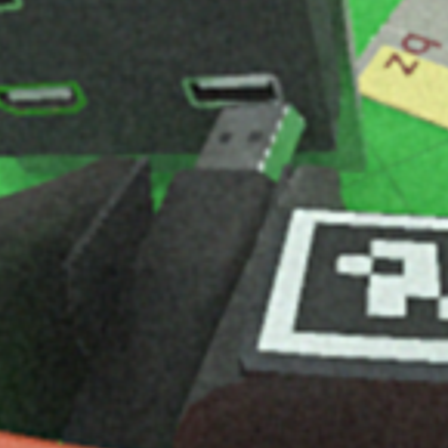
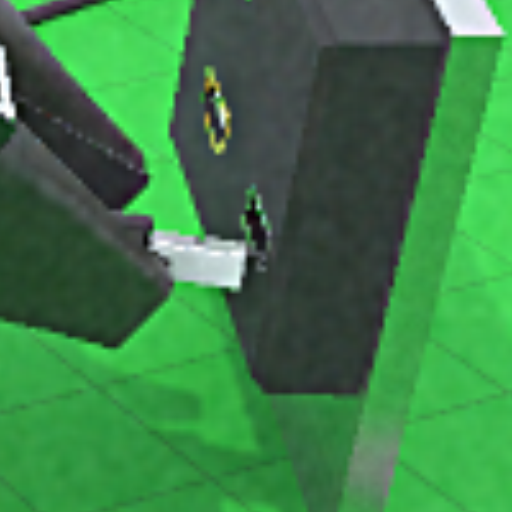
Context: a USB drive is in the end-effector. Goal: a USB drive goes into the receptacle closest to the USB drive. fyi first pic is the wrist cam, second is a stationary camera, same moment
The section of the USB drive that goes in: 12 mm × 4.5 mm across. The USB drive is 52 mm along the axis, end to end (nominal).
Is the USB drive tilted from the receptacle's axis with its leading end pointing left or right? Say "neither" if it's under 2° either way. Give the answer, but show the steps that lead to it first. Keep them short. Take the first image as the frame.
Leading end at (263, 115)
30 mm back along its center line: (177, 306)
If it were straight, that would be at (233, 315)
The difference has a component of 56.6 px left
At about 8.23 px/mm, that's 56.6 / 8.23 = 6.9 mm
Its rear end leans asin(6.9 / 30) = 13° that way, so its leading end points right
So: right

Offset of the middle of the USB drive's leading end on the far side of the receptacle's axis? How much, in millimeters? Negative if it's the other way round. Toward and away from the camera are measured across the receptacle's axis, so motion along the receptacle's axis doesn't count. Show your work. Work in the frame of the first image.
The first image: leading end at (263, 115), receptacle at (232, 91)
The second image: leading end at (244, 266), receptacle at (256, 227)
Let g be the gap along the axis, d the offset away from the first image's camera, and s the offset to the right in the first image
s ≈ 4.9 mm
In the first image it looks 2.4 mm out along the axis: 0.78 g + 0.62 d - 0.02 s = 2.4
In the second image it looks 4.9 mm across the axis (down is positive): 0.68 d + 0.73 s = 4.9
Solving: g = 1.7 mm, d = 1.9 mm
So: 1.9

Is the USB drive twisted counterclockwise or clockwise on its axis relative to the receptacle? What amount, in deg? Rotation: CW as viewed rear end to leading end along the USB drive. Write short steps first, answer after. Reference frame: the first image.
Across its leading end, its midline runs from (255, 104) to (271, 125)
Matched to the receptacle, that would run from (260, 105) to (266, 124)
So it's rolled about 21° counterclockwise
So: counterclockwise, 21°

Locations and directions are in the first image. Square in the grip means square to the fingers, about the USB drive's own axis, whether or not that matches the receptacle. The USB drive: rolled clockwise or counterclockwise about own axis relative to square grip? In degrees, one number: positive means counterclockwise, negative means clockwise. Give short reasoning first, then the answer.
Across its leading end, its midline runs from (255, 104) to (271, 125)
Square in the fingers, that would run from (262, 105) to (265, 124)
So it's rolled about 27° counterclockwise
So: 27

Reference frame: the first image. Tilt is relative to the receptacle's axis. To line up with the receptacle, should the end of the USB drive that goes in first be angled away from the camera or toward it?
away

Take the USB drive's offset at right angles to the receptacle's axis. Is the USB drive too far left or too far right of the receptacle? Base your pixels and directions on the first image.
right

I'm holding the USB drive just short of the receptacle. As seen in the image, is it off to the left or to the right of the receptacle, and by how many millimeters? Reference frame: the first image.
To the right, 4.9 mm

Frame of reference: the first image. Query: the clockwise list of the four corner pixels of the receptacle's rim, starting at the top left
(187, 81), (272, 79), (278, 101), (195, 103)

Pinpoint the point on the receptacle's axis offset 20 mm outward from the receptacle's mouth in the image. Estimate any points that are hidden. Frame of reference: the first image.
(208, 216)

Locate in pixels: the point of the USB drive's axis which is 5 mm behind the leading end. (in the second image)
(203, 261)

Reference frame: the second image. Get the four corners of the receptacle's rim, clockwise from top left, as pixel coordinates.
(251, 188), (269, 234), (262, 268), (245, 220)

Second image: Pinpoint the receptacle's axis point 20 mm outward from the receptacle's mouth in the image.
(96, 223)

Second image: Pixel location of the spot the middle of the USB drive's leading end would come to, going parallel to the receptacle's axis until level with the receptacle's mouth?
(257, 267)

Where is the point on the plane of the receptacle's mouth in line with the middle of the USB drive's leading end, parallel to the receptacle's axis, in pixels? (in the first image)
(265, 106)

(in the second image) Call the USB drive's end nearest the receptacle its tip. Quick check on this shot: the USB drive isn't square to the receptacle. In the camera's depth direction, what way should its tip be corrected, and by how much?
Away from the camera, 13°

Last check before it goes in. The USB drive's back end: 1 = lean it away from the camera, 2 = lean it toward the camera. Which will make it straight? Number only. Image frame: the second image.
2

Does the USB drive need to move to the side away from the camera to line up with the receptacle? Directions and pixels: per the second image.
Yes

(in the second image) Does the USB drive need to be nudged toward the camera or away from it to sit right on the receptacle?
Away from it
